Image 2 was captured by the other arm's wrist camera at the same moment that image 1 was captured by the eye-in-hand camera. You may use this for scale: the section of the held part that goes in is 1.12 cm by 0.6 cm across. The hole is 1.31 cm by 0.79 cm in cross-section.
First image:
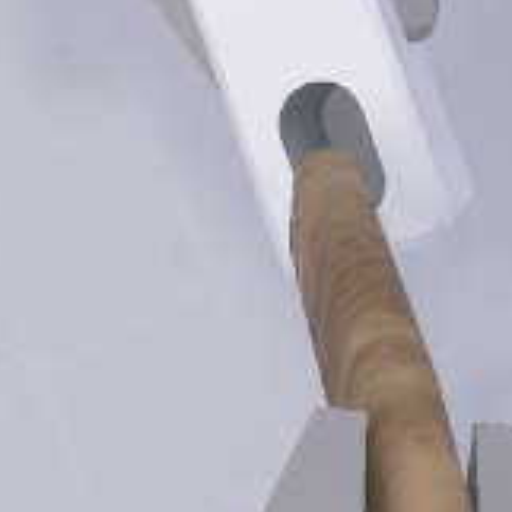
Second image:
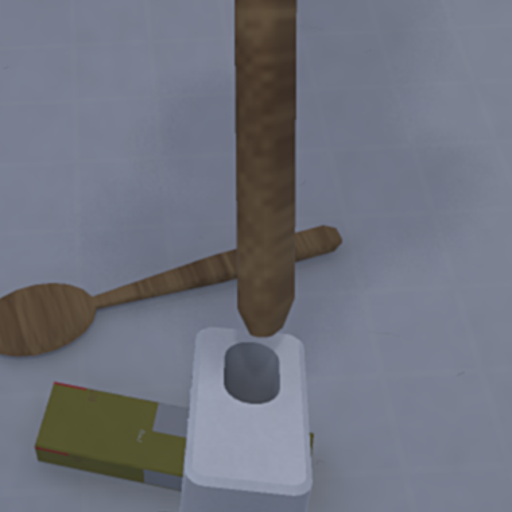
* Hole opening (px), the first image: [331, 153]
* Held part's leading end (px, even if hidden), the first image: [321, 195]
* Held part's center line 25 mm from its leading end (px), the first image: [354, 305]
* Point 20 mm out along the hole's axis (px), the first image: [304, 162]
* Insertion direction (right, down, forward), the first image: [0.18, 0.14, 0.97]
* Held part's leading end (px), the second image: [266, 329]
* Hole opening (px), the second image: [251, 371]
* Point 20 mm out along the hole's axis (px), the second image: [268, 256]
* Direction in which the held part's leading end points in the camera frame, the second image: [0.04, 0.97, 0.25]
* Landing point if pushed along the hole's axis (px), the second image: [262, 358]
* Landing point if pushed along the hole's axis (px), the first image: [328, 192]
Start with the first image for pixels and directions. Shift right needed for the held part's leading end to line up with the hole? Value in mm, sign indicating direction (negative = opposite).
0
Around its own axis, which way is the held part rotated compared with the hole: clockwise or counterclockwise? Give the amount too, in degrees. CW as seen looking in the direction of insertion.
Clockwise, 24 degrees
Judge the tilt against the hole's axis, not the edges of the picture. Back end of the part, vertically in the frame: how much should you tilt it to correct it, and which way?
16°, up
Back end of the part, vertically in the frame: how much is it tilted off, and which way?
16°, down
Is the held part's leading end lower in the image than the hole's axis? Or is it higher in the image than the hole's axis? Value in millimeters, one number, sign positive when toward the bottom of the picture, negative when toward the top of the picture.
3
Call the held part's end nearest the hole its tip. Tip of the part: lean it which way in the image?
Right
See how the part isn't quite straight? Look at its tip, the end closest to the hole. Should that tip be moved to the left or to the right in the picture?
Right
